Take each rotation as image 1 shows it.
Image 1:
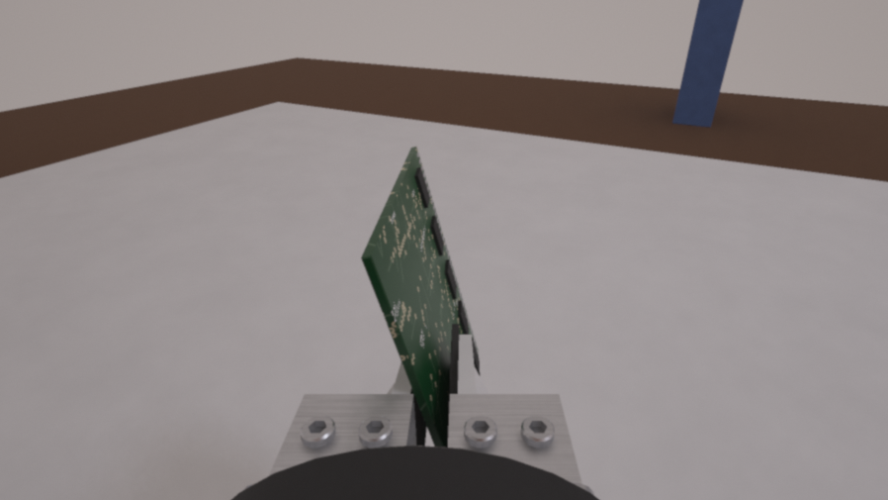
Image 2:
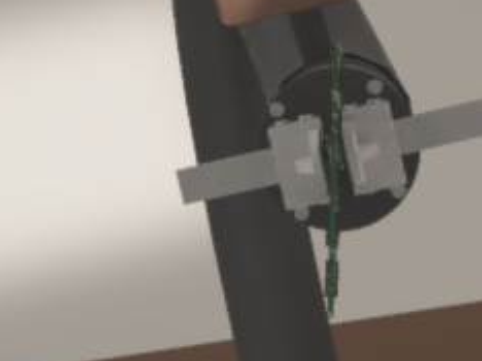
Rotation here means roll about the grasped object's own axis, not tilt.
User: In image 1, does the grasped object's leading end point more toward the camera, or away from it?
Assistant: away
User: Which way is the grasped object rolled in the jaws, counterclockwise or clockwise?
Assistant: counterclockwise
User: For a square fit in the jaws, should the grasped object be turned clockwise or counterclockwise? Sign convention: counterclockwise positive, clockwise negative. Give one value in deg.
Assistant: -15
